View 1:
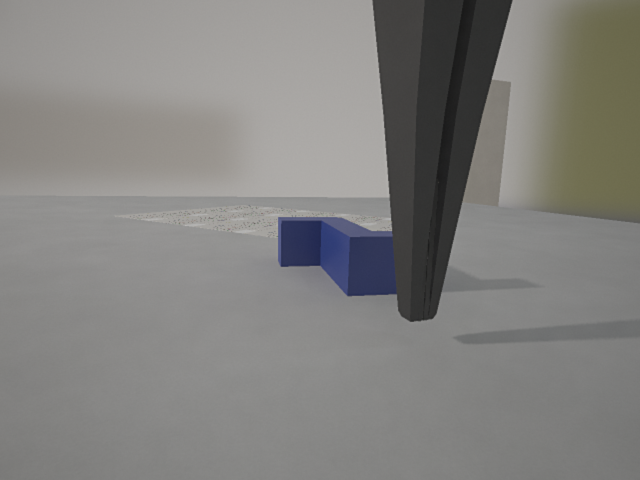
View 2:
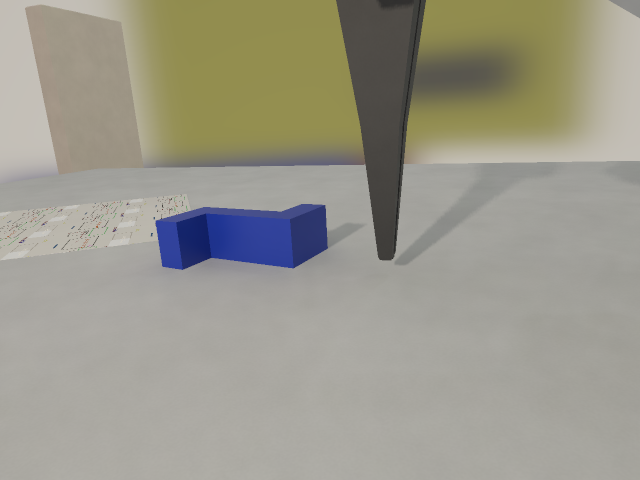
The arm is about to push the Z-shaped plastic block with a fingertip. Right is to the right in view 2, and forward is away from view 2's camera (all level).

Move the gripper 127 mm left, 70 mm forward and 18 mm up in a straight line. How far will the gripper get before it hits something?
About 45 mm
